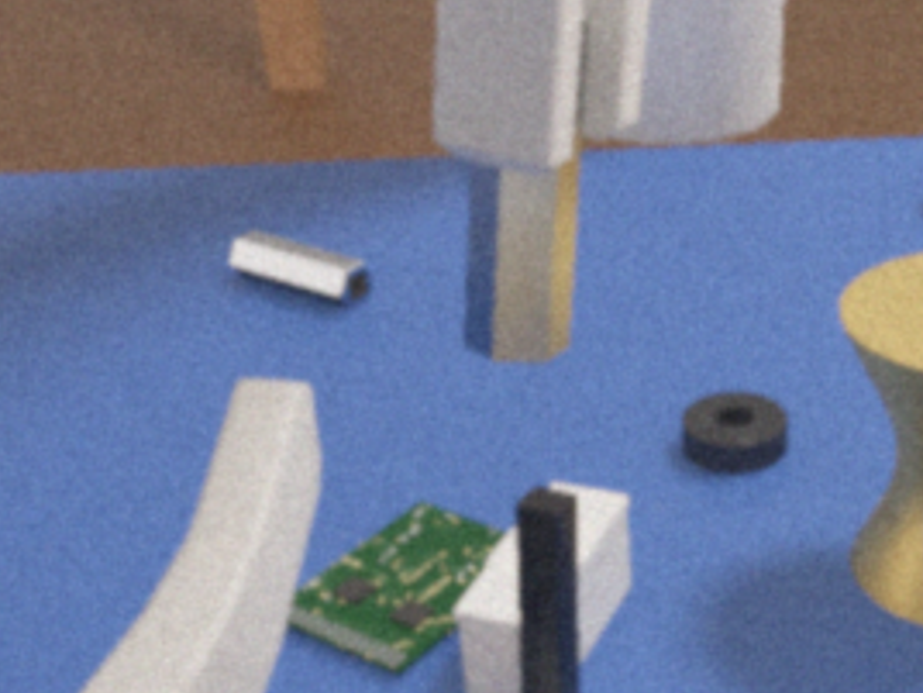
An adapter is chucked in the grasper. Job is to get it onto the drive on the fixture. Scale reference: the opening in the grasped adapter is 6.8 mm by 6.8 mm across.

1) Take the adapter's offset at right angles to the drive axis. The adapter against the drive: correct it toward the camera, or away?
away
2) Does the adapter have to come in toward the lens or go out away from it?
out
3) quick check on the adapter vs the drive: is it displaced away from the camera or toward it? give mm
toward the camera, 3.7 mm
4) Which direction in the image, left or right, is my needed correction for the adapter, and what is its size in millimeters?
Right, 3.3 mm
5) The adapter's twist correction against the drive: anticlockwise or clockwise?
The twist correction is anticlockwise.
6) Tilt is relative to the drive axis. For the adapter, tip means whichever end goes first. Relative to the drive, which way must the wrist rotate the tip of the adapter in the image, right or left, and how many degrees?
Right, 4 degrees
